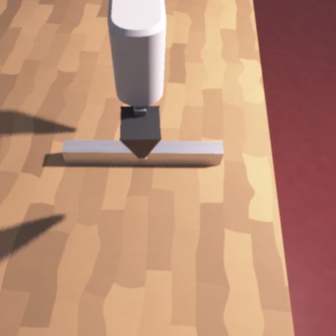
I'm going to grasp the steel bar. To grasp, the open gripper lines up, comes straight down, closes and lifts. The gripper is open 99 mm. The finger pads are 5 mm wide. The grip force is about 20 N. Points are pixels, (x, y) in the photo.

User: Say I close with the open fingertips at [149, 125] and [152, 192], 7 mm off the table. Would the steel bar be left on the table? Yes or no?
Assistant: No
